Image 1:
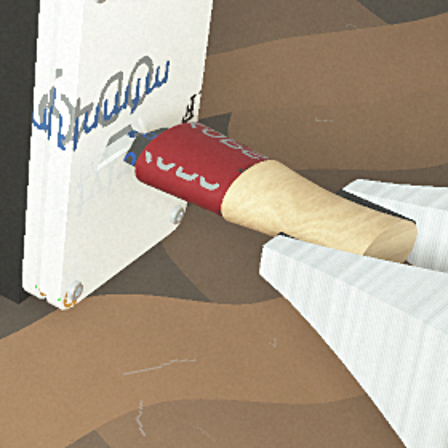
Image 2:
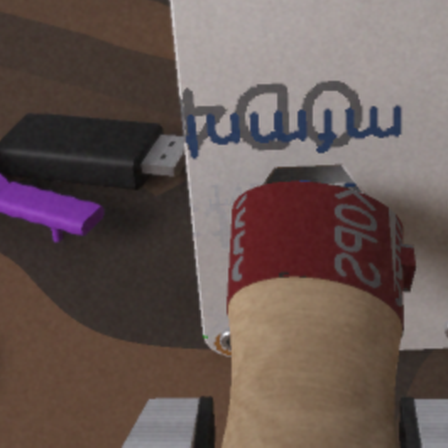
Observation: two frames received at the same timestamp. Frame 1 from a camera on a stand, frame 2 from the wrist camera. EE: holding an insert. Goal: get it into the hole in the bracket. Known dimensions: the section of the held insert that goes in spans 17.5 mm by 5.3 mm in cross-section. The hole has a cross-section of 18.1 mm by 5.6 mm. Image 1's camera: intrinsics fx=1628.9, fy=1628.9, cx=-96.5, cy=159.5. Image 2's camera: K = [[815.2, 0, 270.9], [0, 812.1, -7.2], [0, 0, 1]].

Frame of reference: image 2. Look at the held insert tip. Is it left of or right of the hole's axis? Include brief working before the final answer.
Tip at [318, 195], hole at [309, 182]
Gap along the axis ≈ 5.6 mm
Pushed straight in, it lands at [316, 175]
Its miss has a component of 7.4 px right
Scale that way ≈ 5.87 px/mm
Offset = 7.4 / 5.87 = 1.3 mm
Answer: Right
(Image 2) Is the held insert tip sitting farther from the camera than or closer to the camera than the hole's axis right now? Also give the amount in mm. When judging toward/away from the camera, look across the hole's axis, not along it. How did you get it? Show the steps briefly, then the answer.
Image 2: tip at [318, 195], hole at [309, 182]
Image 1: tip at [148, 141], hole at [124, 140]
Let g be the gap along the axis, d the offset away from image 2's camera, and s the offset to the right in image 2
s ≈ 1.3 mm
In image 2 it looks 2.1 mm out along the axis: 0.57 g + 0.82 d - 0.01 s = 2.1
In image 1 it looks 5.0 mm out along the axis: 0.89 g + 0.29 d + 0.35 s = 5.0
Solving: g = 5.5 mm, d = -1.3 mm
Answer: Closer, 1.3 mm
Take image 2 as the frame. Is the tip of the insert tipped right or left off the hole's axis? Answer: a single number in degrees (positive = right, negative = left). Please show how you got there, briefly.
Tip at [318, 195]
30 mm back along its center line: [314, 330]
If it were straight, that would be at [332, 334]
The difference has a component of 18.0 px left
At about 7.72 px/mm, that's 18.0 / 7.72 = 2.3 mm
Its tail end leans asin(2.3 / 30) = 4° that way, so its tip points right
Answer: 4
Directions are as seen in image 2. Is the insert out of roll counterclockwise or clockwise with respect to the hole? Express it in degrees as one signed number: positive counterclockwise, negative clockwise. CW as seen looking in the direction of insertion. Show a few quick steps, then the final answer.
Across its tip, its midline runs from [269, 188] to [366, 202]
Matched to the hole, that would run from [269, 195] to [367, 195]
So it's rolled about 10° clockwise
Answer: -10
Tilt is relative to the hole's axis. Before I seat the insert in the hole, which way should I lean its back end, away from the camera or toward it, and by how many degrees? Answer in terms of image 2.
Away from the camera, by 2 degrees.
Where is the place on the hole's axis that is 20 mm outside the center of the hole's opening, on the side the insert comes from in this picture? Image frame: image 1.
[200, 173]
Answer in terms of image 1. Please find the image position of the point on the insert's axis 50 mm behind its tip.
[342, 232]
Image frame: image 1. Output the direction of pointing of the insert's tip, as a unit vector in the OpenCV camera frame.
[-0.69, -0.38, 0.62]
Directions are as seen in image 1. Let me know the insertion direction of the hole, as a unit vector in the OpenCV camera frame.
[-0.75, -0.36, 0.56]
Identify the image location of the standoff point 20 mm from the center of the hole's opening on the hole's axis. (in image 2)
[316, 261]
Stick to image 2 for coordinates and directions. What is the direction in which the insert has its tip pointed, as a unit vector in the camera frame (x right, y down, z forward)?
[0.07, -0.35, 0.93]
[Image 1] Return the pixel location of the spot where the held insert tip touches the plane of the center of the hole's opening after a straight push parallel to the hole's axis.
[127, 132]
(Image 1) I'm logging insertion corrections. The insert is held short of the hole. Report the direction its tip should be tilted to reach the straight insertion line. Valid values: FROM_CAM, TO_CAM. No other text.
TO_CAM
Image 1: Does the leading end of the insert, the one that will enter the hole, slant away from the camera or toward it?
away
